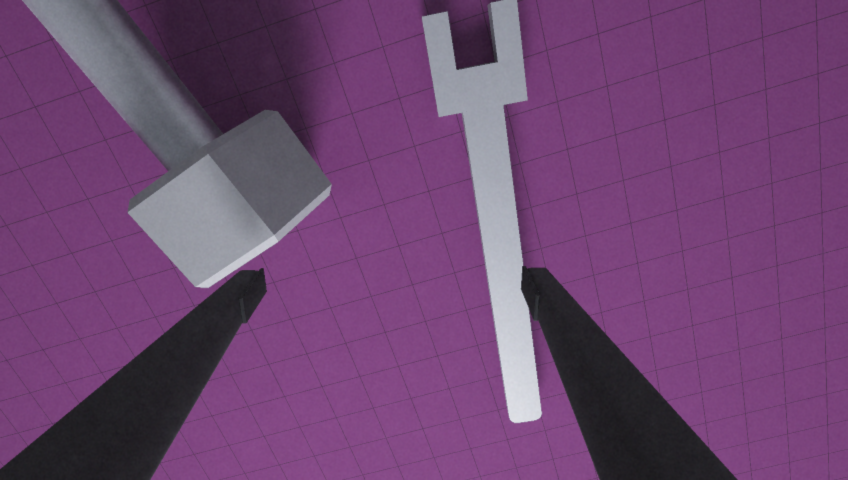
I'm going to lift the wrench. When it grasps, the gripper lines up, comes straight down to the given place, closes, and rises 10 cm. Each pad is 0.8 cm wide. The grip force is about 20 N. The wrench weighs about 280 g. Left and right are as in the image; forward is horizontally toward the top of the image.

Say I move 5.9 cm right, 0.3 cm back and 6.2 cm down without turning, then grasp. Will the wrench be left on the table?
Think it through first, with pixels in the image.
Open fingertips: [440, 225] and [627, 224]
Their height above the table: 0.7 cm
Way in: clear.
The fingers overlap it by 0.3 cm from their tips.
Width at the pads: 1.6 cm
Once gripped, the pads press on it about 5° from head-on.
Weight: about 280 g
Center of mass: [497, 223], 0.0 cm horizontally from the middle of where it's gripped
The pads can hold that.
Answer: No

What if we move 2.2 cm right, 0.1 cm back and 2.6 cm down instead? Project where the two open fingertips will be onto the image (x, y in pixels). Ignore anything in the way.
[344, 250] and [566, 248]

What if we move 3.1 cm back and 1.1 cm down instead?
[284, 343] and [509, 341]

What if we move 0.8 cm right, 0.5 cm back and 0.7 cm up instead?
[286, 305] and [550, 302]

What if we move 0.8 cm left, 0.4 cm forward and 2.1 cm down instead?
[259, 245] and [489, 243]
